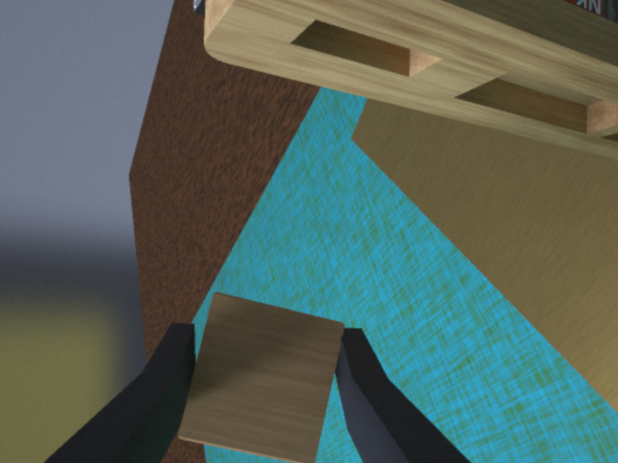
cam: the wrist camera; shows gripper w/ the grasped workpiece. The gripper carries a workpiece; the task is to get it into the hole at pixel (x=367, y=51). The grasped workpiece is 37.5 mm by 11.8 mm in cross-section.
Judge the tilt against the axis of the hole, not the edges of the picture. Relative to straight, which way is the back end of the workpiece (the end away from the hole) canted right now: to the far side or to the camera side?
Camera side
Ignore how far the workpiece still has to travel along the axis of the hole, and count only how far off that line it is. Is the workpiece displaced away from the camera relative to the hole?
Yes
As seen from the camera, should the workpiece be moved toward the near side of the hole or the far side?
near
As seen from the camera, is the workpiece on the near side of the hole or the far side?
far
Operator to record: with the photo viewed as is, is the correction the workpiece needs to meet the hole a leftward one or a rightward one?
Rightward
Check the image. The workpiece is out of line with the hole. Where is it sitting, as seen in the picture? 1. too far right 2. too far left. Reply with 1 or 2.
2
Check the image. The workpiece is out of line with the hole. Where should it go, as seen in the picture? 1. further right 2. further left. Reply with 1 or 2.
1
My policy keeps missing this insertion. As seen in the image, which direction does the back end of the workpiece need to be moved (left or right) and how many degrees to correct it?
Right, 11 degrees
